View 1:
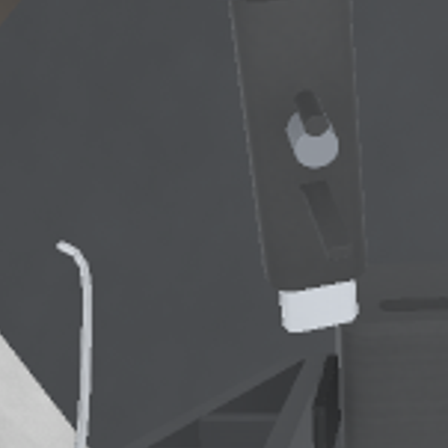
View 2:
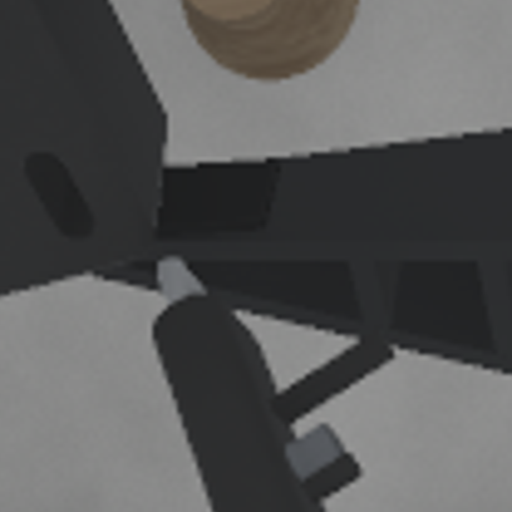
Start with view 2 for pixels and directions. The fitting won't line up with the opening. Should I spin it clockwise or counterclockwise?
Spin it 10.1° clockwise.

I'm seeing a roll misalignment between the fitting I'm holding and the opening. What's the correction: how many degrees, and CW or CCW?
10.1° CW

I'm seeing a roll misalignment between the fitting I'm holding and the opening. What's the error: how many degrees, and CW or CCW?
10.1° CCW

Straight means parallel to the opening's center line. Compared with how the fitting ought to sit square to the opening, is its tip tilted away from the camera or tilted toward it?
Away from the camera

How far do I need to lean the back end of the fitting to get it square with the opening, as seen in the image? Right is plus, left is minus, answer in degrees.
-15.9°

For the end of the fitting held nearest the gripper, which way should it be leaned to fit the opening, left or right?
left

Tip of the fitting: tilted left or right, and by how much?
Left by 15.9°

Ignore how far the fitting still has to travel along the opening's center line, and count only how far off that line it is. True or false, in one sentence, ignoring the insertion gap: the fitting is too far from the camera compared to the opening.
True, it is too far from the camera.

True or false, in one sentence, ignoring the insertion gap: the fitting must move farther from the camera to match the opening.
False, it must not move farther from the camera.

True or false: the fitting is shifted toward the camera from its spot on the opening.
False

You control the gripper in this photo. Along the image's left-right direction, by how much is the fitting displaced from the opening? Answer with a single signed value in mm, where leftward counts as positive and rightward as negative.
-11 mm

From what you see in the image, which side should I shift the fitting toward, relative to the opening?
The left
